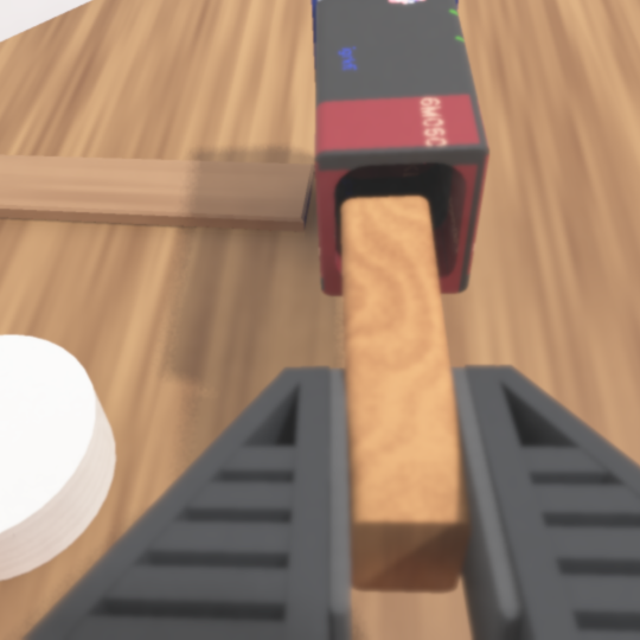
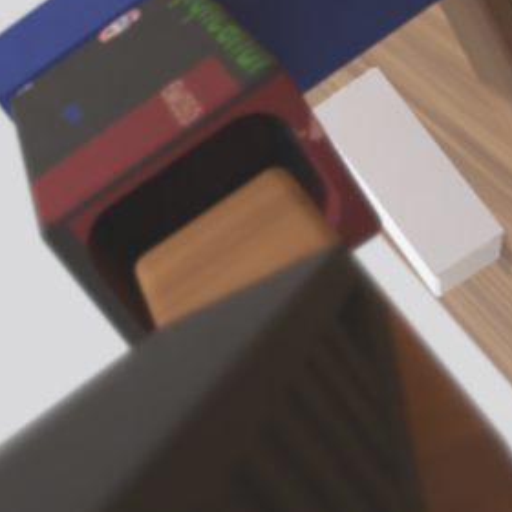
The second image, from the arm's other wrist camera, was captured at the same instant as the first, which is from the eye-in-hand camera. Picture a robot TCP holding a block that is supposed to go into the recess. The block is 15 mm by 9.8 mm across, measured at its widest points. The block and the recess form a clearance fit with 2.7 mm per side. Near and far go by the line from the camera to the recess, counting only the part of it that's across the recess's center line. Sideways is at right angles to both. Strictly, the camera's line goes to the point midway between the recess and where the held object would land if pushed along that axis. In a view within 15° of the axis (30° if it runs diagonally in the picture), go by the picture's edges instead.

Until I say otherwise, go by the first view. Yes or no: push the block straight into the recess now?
Yes. It's lined up and straight, so push it straight in.
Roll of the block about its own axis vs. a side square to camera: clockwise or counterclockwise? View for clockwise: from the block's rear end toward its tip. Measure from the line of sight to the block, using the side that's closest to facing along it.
Clockwise
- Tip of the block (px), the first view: [383, 245]
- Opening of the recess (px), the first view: [397, 230]
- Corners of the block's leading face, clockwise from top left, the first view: [341, 199], [429, 196], [420, 286], [343, 288]
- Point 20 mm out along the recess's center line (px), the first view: [409, 362]
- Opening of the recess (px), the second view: [216, 230]
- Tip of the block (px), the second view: [235, 256]
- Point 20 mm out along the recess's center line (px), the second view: [282, 344]
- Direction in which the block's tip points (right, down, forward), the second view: [-0.15, -0.38, 0.91]
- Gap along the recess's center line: 2.4 mm
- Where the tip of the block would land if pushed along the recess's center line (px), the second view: [228, 244]
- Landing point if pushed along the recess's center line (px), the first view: [382, 231]
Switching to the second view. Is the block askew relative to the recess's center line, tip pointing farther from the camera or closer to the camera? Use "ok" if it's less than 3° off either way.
ok
